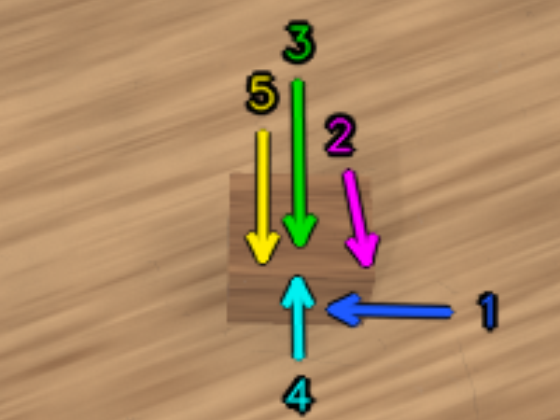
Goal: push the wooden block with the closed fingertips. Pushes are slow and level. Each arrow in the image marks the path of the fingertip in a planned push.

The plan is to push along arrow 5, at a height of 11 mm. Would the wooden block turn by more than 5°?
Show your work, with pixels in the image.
The push goes from [263, 133] to [262, 258].
In the image, it goes mostly down.
The center of mass is at [297, 250]. Projected to the push's height, it's at [296, 261].
The push's line passes left of the center of mass.
Pushing down, left of the center of mass, turns it counterclockwise.
Answer: Yes.
